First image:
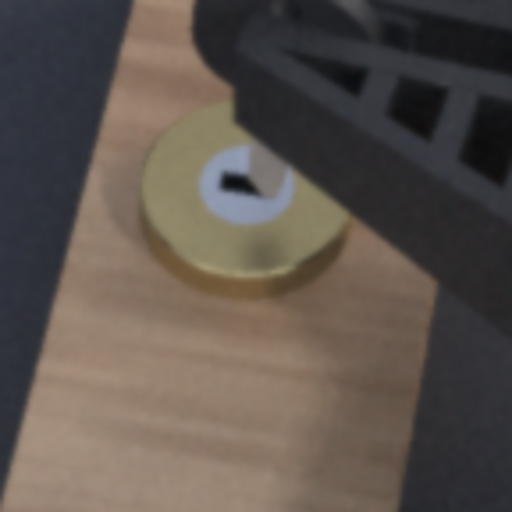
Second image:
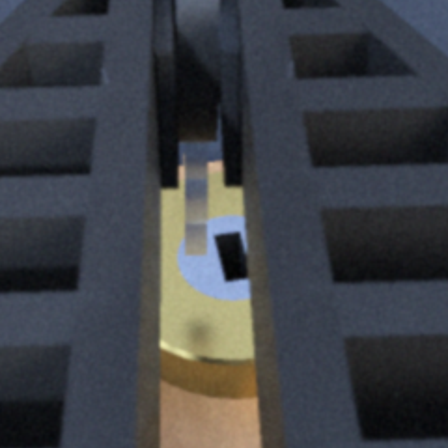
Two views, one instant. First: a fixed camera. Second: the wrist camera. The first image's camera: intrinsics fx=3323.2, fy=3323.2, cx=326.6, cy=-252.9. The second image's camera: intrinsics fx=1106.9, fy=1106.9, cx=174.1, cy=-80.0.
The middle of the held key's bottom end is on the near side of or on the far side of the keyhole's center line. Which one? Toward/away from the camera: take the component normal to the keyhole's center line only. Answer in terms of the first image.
near side

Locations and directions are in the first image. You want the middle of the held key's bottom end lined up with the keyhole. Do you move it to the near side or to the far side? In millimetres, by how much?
far side, 5 mm

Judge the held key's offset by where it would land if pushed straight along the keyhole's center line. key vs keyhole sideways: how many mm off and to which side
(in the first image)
3 mm, right

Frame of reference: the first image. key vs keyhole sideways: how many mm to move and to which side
3 mm, left

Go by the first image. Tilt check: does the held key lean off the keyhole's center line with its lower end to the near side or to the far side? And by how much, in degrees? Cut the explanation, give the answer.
near side, 1°

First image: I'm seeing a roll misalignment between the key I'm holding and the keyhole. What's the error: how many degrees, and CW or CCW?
9° CW
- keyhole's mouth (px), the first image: (247, 185)
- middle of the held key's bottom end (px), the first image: (272, 190)
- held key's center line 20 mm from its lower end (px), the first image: (281, 92)
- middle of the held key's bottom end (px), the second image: (196, 248)
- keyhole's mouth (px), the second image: (232, 256)
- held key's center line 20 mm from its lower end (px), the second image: (195, 98)
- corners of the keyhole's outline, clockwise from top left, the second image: (213, 235), (239, 231), (253, 278), (225, 282)
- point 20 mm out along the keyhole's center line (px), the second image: (230, 115)
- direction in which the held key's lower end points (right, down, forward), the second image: [0.01, 0.86, 0.51]
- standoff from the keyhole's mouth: 6 mm
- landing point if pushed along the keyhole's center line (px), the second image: (197, 290)
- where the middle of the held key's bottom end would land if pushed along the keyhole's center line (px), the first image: (270, 219)

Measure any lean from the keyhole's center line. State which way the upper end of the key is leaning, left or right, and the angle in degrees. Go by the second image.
Right, 2 degrees

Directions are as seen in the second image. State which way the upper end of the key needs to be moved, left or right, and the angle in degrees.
Left, 2 degrees
